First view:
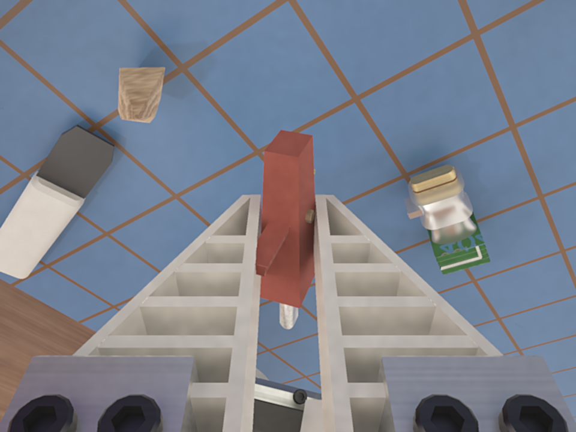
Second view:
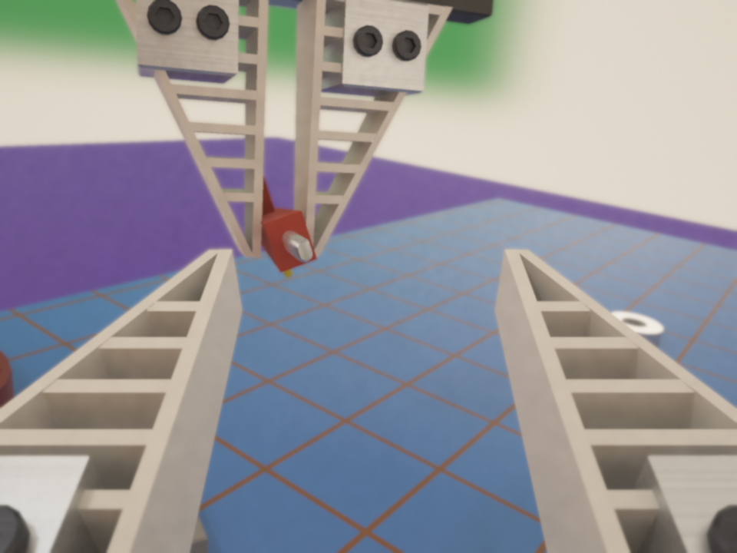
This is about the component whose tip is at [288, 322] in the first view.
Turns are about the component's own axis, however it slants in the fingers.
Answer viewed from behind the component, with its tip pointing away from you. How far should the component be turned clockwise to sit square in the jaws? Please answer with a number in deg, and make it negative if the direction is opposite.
-19.9
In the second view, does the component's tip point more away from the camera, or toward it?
Toward
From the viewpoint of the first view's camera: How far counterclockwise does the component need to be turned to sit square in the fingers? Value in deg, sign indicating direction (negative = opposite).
19.9
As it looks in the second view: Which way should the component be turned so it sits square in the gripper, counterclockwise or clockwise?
Clockwise
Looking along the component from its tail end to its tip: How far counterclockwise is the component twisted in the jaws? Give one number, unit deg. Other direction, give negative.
-19.9
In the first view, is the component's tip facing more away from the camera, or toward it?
Away
